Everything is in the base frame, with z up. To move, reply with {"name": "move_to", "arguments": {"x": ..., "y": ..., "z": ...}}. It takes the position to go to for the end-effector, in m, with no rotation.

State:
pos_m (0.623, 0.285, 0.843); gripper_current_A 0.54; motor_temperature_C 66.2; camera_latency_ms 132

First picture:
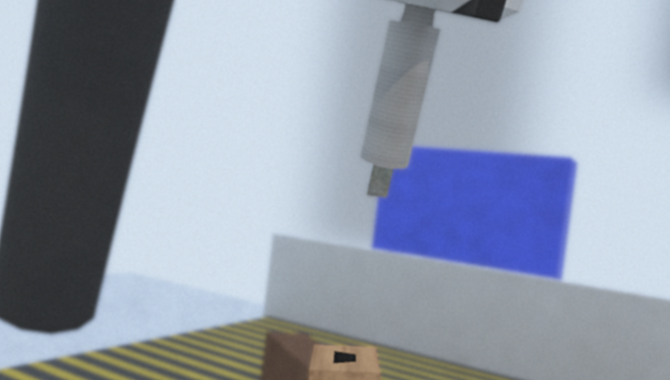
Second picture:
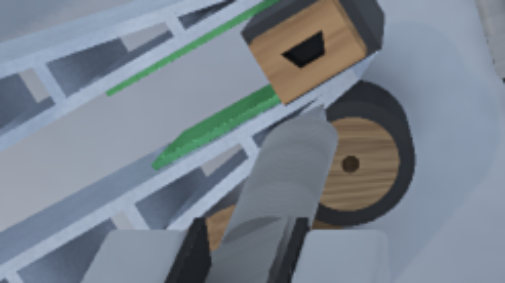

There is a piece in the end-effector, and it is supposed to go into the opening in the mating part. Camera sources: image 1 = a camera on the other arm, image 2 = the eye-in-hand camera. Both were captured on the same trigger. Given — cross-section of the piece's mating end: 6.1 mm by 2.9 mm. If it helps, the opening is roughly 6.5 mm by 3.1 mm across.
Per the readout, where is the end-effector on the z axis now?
0.843 m
